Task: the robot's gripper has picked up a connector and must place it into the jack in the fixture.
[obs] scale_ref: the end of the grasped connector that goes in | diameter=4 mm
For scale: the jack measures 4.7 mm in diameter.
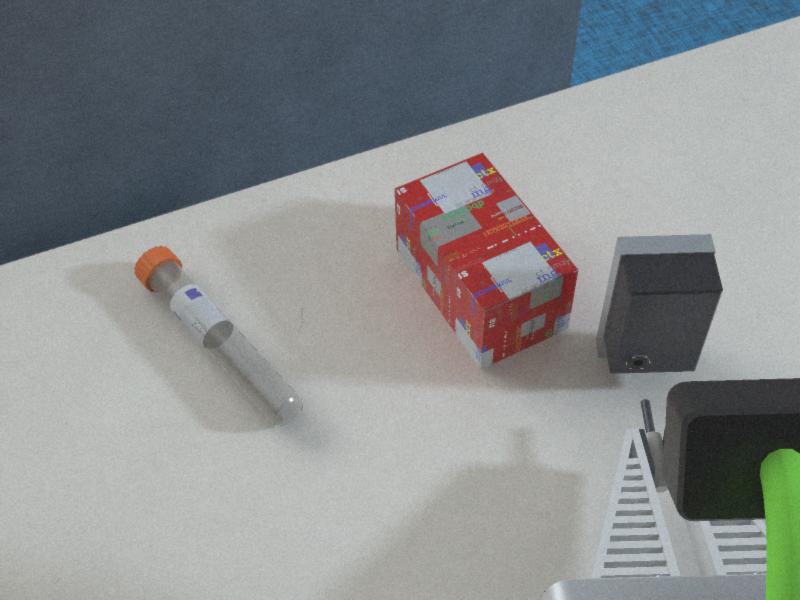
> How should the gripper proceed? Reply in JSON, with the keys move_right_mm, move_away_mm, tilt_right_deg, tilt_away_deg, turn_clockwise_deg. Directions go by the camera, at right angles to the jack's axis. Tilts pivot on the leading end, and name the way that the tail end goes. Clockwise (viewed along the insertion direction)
{"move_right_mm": 0.0, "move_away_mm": 0.0, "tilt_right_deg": 0, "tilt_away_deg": 0, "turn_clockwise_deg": 0}
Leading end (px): (644, 400)
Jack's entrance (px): (638, 363)
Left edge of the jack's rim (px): (632, 363)
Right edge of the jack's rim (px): (643, 362)
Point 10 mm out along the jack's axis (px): (641, 381)
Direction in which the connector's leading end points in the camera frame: [-0.02, -0.80, 0.60]

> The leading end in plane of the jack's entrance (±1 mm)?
No
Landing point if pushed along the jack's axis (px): (638, 363)
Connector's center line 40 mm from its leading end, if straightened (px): (659, 482)
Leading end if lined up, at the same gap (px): (644, 400)
